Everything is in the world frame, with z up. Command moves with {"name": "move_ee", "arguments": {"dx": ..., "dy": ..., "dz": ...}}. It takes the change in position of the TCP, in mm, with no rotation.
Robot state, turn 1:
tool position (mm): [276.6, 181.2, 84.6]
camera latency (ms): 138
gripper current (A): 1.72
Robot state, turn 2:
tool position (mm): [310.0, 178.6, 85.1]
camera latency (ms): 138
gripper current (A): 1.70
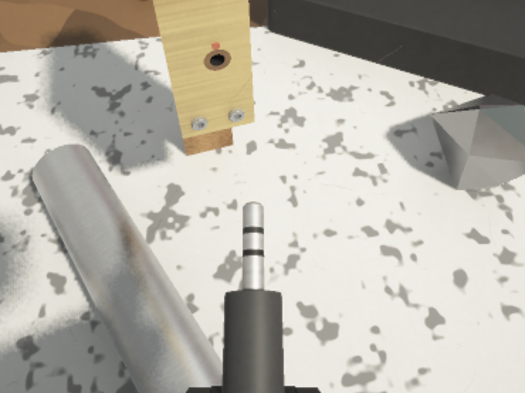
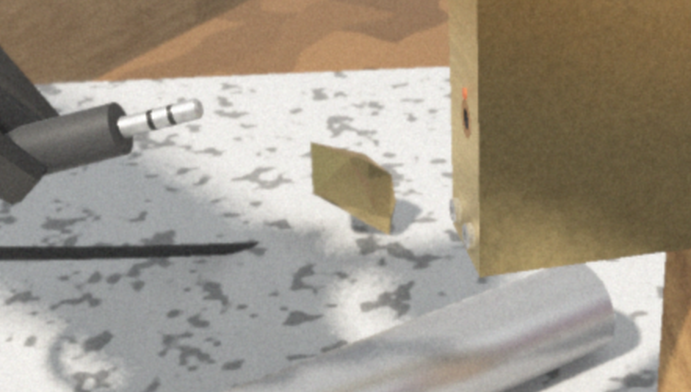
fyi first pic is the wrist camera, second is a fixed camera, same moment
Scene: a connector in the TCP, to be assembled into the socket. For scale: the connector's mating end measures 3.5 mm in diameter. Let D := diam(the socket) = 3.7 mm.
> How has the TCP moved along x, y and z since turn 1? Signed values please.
[33.4, -2.6, 0.5]

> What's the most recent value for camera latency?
138 ms
